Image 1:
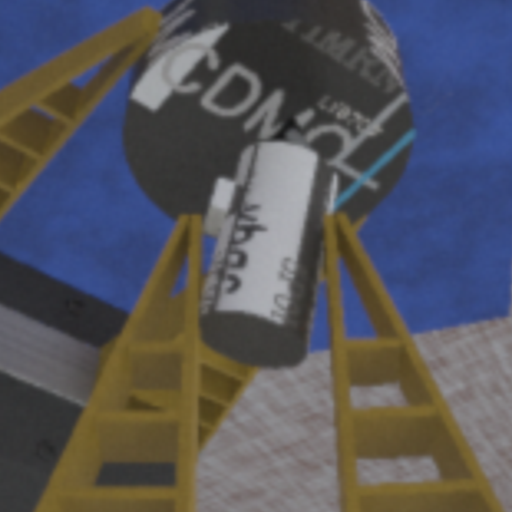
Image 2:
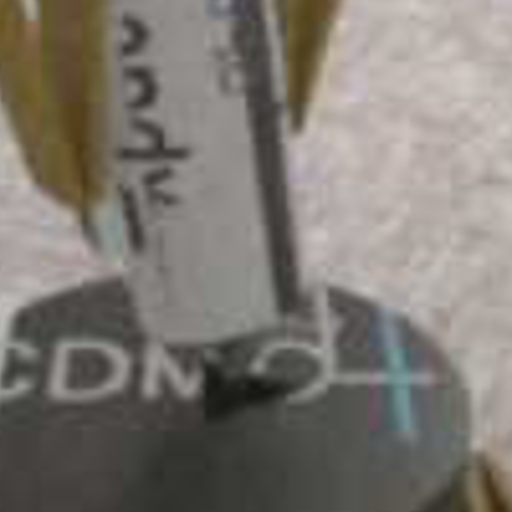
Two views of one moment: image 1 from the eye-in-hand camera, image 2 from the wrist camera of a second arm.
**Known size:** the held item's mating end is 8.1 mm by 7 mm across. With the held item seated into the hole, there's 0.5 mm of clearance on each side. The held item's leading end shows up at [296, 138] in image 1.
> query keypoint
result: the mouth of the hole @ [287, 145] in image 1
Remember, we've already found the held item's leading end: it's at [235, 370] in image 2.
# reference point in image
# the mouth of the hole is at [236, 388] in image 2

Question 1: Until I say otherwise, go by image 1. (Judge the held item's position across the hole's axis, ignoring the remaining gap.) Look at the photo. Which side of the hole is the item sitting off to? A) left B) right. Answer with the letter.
B
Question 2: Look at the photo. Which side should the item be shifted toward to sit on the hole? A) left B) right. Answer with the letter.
A
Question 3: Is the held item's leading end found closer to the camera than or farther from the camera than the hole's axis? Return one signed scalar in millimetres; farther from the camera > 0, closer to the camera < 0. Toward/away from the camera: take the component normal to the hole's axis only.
-2
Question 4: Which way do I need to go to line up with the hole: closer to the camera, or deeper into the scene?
Deeper into the scene.
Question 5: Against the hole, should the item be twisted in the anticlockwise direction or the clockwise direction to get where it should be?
clockwise
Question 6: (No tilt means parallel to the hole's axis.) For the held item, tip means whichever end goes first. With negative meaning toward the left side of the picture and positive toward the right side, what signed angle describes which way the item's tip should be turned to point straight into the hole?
-10°
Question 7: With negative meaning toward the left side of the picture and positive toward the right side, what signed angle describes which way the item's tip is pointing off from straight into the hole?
+10°
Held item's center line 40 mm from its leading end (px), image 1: [254, 324]
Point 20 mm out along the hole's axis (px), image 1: [292, 230]
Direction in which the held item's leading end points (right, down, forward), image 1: [0.14, -0.69, 0.71]
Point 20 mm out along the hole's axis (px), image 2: [239, 189]
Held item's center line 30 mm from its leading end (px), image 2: [188, 85]
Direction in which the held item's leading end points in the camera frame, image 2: [0.14, 0.75, 0.65]
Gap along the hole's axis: 0 mm
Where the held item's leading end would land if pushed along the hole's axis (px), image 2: [235, 374]
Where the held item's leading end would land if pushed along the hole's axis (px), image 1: [296, 136]
